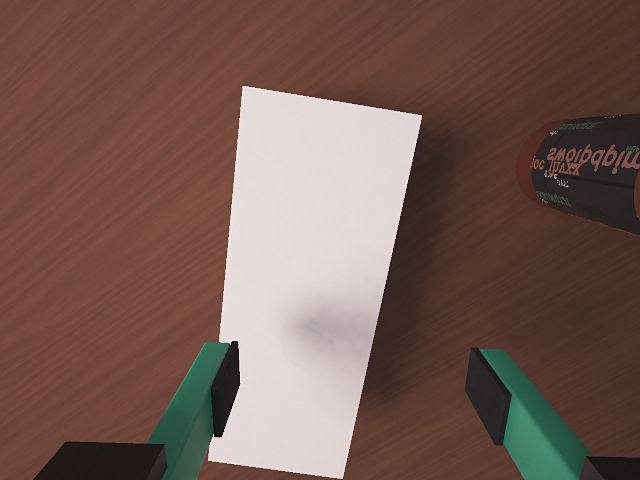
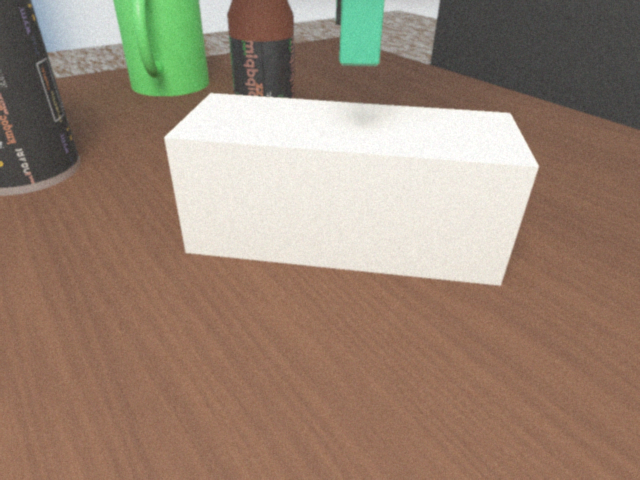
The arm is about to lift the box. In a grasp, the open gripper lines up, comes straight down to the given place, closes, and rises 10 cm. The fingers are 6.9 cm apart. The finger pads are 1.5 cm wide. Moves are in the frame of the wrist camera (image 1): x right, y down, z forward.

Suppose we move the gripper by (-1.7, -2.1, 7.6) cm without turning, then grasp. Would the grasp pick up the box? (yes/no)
yes
